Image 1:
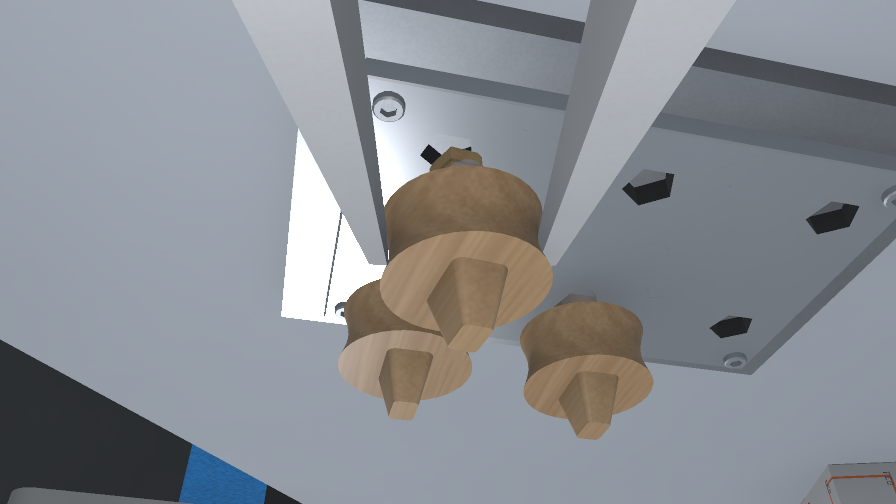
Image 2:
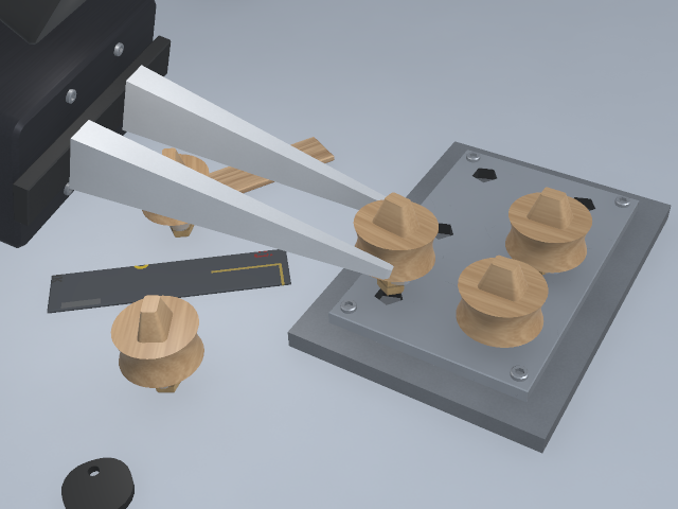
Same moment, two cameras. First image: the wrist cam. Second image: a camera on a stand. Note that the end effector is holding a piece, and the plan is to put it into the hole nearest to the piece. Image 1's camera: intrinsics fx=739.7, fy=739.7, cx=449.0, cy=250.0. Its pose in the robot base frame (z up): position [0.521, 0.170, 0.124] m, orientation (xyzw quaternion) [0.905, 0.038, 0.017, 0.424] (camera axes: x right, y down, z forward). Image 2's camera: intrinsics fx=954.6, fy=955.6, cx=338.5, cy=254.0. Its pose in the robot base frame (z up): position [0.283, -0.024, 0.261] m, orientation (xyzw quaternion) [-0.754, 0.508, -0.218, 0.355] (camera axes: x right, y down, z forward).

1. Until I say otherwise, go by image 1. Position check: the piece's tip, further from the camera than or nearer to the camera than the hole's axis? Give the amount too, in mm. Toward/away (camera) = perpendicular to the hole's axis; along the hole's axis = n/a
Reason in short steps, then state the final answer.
Image 1: tip at (457, 162), hole at (448, 153)
Image 2: tip at (391, 287), hole at (389, 294)
Let g be the gap along the axis, d the offset away from image 1's camera, and s the offset to the right in image 1
s ≈ 1.8 mm
In image 1 it looks 1.8 mm out along the axis: 0.68 g + 0.73 d - 0.01 s = 1.8
In image 2 it looks 2.7 mm out along the axis: 0.73 g - 0.18 d + 0.66 s = 2.7
Solving: g = 2.2 mm, d = 0.5 mm
Answer: Further, 0.5 mm
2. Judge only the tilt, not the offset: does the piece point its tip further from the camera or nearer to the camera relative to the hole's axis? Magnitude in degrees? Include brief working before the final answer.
Tip at (457, 162)
30 mm back along its center line: (466, 285)
If it were straight, that would be at (458, 282)
The difference has a component of 3.9 px further from the camera
At about 3.46 px/mm, that's 3.9 / 3.46 = 1.1 mm
Its rear end leans asin(1.1 / 30) = 2° that way, so its tip points nearer to the camera
Answer: Nearer, 2°
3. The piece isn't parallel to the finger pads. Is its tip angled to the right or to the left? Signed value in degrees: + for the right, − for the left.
-3
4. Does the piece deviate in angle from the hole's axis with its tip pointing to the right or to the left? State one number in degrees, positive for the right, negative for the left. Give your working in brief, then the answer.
Tip at (457, 162)
30 mm back along its center line: (466, 285)
If it were straight, that would be at (458, 282)
The difference has a component of 8.1 px to the right
At about 5.73 px/mm, that's 8.1 / 5.73 = 1.4 mm
Its rear end leans asin(1.4 / 30) = 3° that way, so its tip points to the left
Answer: -3
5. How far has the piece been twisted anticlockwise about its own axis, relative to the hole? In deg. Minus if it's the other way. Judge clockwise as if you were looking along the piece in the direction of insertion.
-9
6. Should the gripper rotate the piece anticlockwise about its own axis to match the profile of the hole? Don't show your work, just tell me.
Yes
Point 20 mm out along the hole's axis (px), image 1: (448, 227)
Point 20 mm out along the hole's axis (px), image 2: (389, 254)
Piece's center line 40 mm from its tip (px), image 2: (397, 201)
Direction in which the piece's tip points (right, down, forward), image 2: [-0.02, 0.78, 0.63]
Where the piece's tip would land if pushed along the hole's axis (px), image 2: (391, 291)
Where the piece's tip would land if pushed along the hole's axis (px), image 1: (457, 154)
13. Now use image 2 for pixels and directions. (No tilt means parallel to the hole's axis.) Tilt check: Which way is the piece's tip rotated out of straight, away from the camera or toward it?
The tip is rotated 2° toward the camera.
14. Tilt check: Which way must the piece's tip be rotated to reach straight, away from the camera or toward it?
The tip must be rotated 2° away from the camera.
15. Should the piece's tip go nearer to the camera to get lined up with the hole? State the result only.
Yes
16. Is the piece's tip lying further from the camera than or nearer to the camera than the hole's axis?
Further
